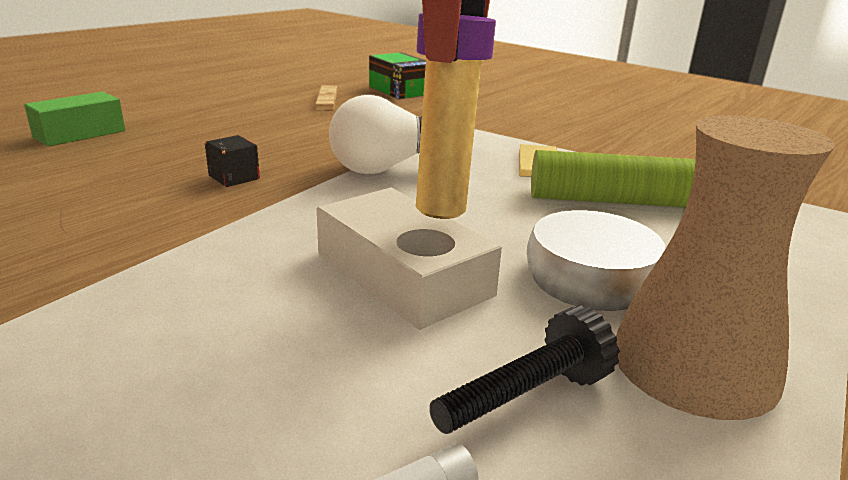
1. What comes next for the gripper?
Swing the held peg's rear end 5 degrees to the near side, pivoting on its tip. Shift the held peg 6 mm left and 13 mm to the near side. Then slide it straight in.
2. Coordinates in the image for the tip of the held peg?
(440, 211)
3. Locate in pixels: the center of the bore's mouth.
(425, 242)
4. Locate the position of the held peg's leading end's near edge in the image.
(440, 218)
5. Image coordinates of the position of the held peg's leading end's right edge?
(461, 213)
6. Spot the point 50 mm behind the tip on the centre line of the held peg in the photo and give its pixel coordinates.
(450, 102)
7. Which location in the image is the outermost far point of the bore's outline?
(426, 229)
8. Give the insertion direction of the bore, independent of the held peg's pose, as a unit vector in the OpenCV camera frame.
[-0.04, 0.89, 0.46]
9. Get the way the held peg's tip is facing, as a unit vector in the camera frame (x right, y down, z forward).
[-0.07, 0.92, 0.38]
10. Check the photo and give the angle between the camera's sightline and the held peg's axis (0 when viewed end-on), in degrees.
70 degrees
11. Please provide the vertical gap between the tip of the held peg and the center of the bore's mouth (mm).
10 mm
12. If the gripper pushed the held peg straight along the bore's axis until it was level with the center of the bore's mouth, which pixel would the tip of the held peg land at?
(439, 230)
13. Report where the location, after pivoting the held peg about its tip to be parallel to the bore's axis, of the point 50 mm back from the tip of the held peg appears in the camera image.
(446, 104)
